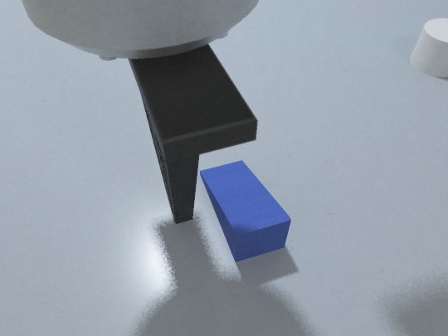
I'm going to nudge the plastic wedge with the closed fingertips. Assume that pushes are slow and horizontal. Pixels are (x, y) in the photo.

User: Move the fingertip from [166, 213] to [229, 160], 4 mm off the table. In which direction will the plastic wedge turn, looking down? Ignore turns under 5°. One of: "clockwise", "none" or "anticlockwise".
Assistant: clockwise
